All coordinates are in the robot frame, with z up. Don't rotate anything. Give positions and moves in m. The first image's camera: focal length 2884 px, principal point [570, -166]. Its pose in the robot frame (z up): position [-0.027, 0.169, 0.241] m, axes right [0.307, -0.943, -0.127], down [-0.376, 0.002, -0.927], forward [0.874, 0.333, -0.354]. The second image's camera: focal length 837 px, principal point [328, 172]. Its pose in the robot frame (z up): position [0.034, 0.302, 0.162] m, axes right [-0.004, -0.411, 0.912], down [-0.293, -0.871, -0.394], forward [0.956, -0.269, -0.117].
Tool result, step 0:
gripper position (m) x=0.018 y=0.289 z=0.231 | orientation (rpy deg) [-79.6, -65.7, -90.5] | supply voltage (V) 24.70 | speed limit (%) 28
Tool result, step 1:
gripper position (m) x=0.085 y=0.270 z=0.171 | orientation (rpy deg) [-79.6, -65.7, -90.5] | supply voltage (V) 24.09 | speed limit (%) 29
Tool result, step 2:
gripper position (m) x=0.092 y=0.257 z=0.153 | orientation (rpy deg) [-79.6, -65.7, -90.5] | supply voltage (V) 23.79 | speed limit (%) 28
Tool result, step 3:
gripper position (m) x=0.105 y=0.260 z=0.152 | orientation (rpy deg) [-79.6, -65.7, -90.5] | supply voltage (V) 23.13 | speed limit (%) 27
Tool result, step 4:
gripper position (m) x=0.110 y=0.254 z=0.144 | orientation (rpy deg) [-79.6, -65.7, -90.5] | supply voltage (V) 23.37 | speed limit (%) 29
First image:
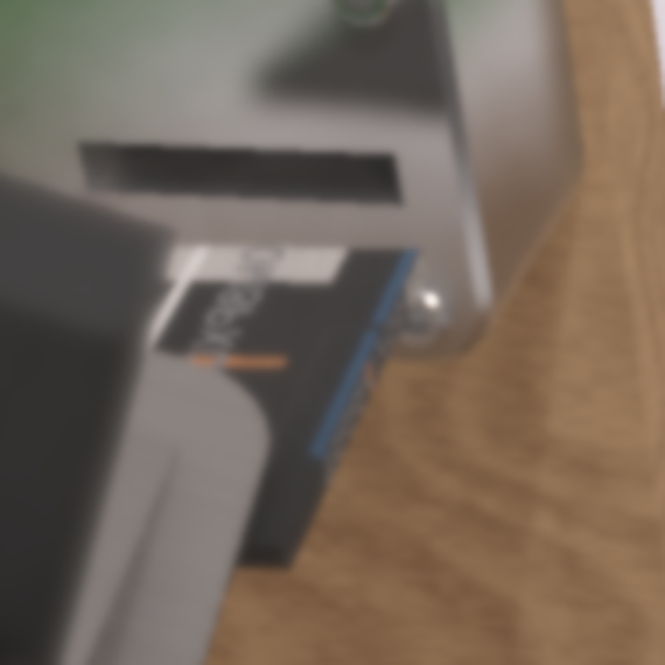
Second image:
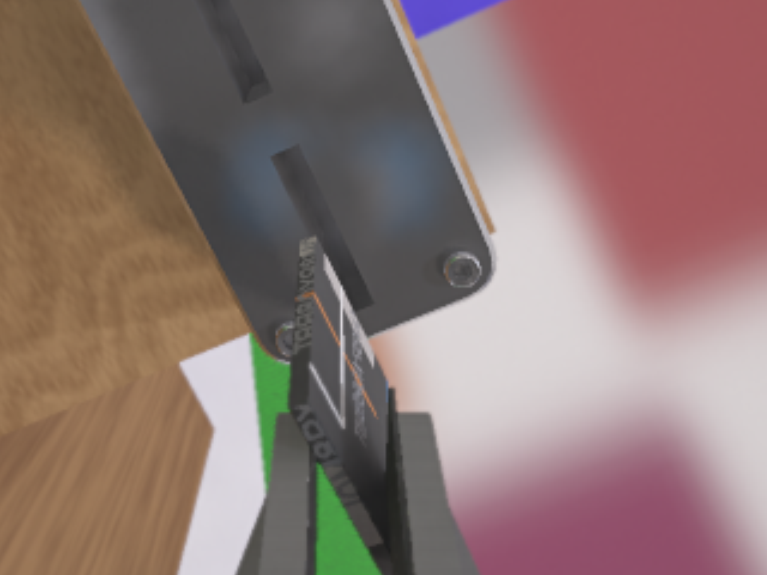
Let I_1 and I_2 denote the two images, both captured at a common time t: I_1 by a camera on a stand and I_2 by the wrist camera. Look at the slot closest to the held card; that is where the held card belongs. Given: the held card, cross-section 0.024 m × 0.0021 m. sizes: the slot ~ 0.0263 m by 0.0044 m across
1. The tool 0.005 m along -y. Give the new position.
x=0.110 y=0.249 z=0.144
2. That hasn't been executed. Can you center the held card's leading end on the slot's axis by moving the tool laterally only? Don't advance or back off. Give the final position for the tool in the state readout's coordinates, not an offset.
x=0.110 y=0.261 z=0.144
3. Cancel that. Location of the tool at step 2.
x=0.092 y=0.257 z=0.153
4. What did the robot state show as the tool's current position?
x=0.110 y=0.254 z=0.144
